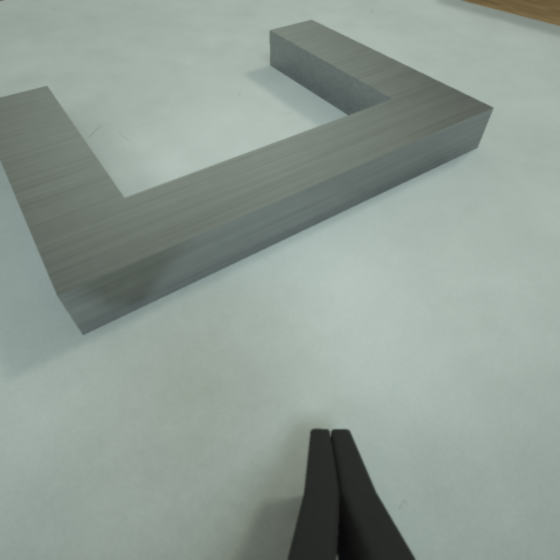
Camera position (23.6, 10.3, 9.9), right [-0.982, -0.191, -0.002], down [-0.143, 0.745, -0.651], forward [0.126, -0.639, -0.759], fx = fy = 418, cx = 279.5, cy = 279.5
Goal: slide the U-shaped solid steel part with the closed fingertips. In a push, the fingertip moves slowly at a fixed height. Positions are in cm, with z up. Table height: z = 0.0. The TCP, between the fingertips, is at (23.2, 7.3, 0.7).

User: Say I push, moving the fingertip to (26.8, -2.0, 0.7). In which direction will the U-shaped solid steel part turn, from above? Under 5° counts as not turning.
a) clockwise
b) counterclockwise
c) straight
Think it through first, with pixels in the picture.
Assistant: The push goes from (329, 461) to (260, 182).
In the picture, it goes mostly up.
The center of mass is at (253, 142).
The push's line passes through the center of mass.
Pushing up, through the center of mass, slides it with almost no turn.
Answer: c
